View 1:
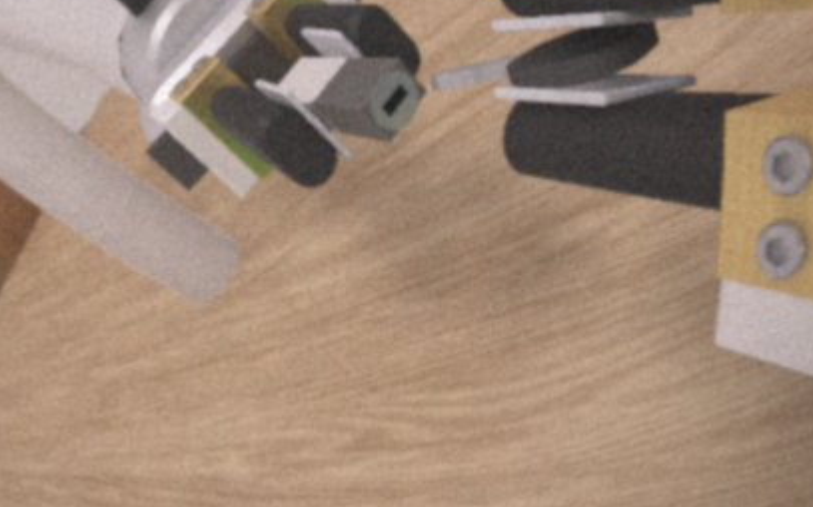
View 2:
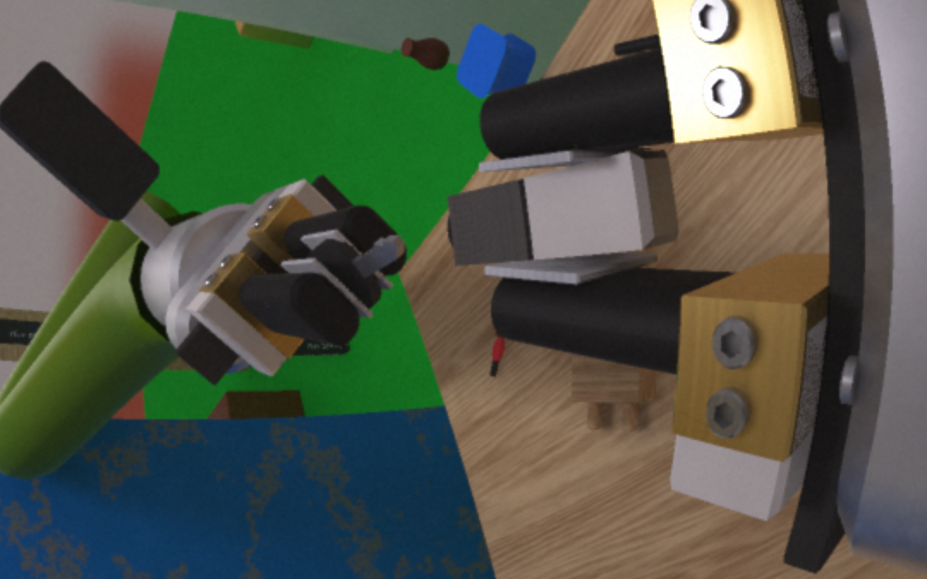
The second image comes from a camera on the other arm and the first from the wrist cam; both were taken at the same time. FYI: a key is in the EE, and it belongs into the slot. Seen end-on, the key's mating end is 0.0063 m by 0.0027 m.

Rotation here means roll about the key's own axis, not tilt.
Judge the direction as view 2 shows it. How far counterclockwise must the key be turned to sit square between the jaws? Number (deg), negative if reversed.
14
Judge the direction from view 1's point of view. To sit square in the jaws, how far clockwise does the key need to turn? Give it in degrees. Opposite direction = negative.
14
